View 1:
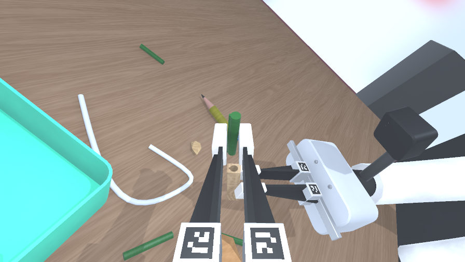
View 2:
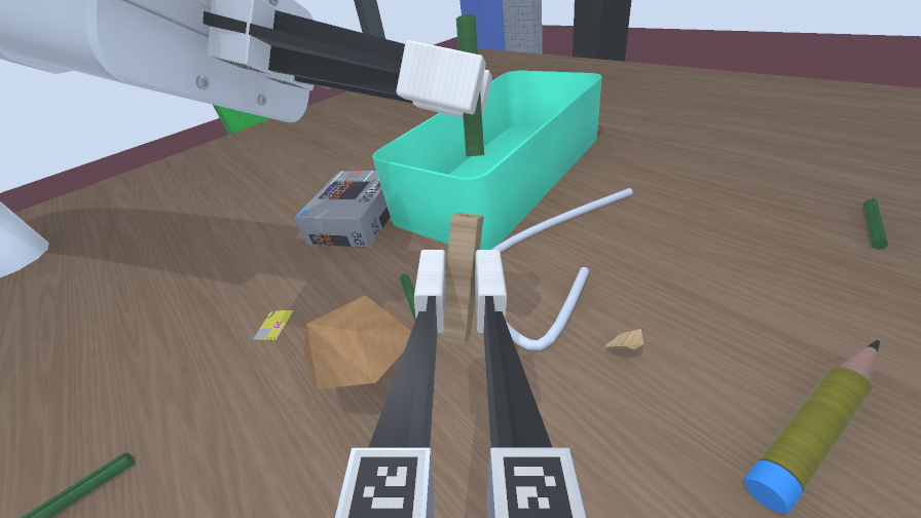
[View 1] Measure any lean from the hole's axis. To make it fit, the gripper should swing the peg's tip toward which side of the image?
Right
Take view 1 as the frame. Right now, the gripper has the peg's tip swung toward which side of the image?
Left
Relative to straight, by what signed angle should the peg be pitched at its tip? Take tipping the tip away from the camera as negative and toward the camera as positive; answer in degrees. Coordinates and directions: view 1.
+10°
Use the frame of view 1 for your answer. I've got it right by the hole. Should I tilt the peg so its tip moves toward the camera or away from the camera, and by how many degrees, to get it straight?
Tip toward the camera, 10°
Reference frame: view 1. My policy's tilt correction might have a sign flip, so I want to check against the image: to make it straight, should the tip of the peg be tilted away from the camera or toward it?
The tip should be tilted toward the camera.
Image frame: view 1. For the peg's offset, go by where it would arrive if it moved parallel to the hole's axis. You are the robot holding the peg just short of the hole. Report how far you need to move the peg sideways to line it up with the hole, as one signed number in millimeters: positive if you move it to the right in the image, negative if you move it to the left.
+2.3 mm
